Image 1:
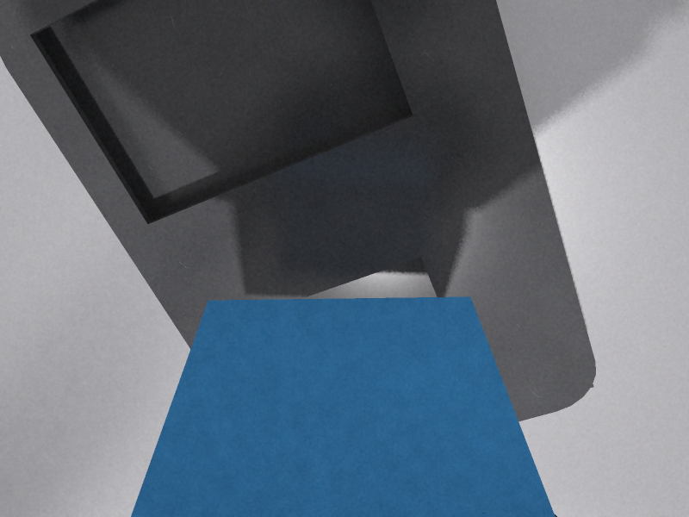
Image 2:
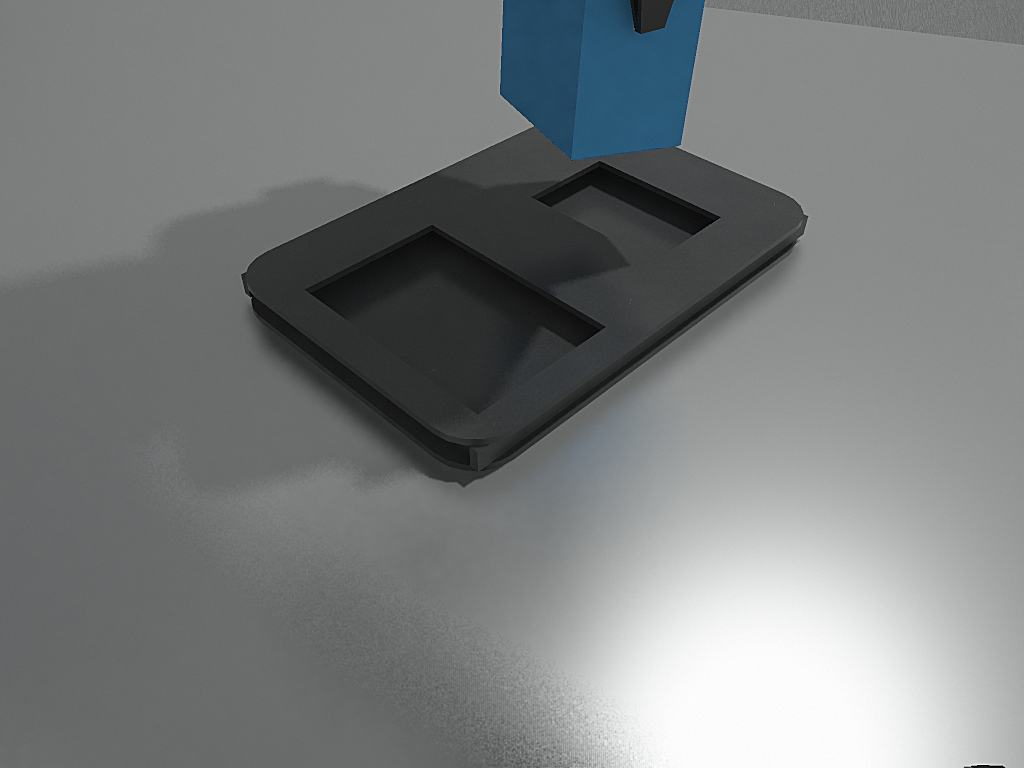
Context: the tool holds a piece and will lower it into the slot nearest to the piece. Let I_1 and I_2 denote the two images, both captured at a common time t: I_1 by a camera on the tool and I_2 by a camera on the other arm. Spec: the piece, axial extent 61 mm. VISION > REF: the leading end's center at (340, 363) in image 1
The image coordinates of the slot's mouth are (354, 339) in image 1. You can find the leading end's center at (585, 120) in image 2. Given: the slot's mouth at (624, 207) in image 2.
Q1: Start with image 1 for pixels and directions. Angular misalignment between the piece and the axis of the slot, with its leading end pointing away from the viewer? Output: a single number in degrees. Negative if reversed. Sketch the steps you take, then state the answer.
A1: Leading end at (340, 363)
30 mm back along its center line: (341, 477)
If it were straight, that would be at (330, 470)
The difference has a component of 7.1 px away from the viewer
At about 4.08 px/mm, that's 7.1 / 4.08 = 1.7 mm
Its back end leans asin(1.7 / 30) = 3° that way, so its leading end points toward the viewer
So: -3

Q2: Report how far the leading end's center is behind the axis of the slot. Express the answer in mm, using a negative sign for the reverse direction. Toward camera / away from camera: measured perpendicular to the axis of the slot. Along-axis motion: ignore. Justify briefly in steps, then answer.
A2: Image 1: leading end at (340, 363), slot at (354, 339)
Image 2: leading end at (585, 120), slot at (624, 207)
Let g be the gap along the axis, d the offset away from image 1's camera, and s the offset to the right in image 1
s ≈ -3.2 mm
In image 1 it looks 5.6 mm out along the axis: 0.57 g + 0.82 d + 0.01 s = 5.6
In image 2 it looks 25.4 mm out along the axis: 0.86 g + 0.24 d + 0.46 s = 25.4
Solving: g = 36.4 mm, d = -18.4 mm
So: -18.4

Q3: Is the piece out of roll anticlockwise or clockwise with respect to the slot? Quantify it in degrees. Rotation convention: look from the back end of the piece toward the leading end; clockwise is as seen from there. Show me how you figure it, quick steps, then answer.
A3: Across its leading end, its midline runs from (223, 365) to (457, 362)
Matched to the slot, that would run from (237, 398) to (452, 325)
So it's rolled about 23° clockwise
So: clockwise, 23 deg
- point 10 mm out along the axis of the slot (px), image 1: (353, 359)
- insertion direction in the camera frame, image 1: [0.05, -0.45, 0.89]
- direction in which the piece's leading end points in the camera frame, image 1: [-0.02, -0.50, 0.87]
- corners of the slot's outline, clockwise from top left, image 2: (530, 197), (599, 160), (721, 217), (654, 260)
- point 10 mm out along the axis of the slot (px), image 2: (627, 181)
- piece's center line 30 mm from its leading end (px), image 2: (595, 21)
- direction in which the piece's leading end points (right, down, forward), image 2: [-0.04, 0.79, 0.61]
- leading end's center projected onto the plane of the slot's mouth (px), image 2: (578, 220)
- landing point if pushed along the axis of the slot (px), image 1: (347, 284)
